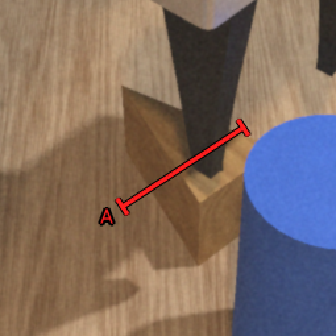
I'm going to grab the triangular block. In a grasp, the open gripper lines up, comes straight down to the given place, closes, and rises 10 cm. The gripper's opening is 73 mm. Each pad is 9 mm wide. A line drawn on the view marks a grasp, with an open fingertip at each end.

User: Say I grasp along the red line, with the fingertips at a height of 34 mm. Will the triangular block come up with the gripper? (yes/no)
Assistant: yes
